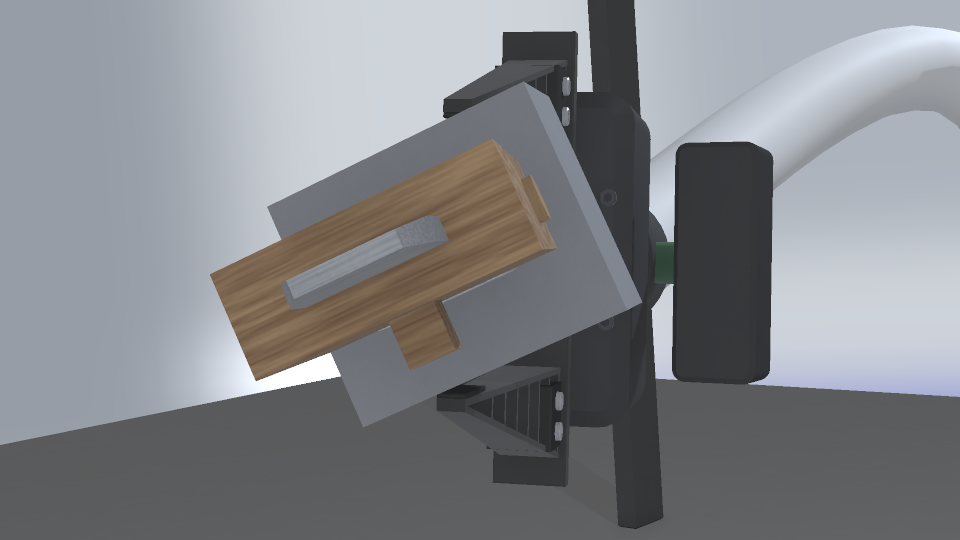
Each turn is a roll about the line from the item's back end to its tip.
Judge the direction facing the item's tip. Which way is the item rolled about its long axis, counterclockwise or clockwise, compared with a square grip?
counterclockwise
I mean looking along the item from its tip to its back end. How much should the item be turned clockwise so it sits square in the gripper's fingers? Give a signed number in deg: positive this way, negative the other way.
26
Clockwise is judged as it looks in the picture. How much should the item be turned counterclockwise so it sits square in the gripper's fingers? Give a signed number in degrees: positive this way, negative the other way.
-26
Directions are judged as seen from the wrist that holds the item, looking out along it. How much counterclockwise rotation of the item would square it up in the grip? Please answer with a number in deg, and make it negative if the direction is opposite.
26
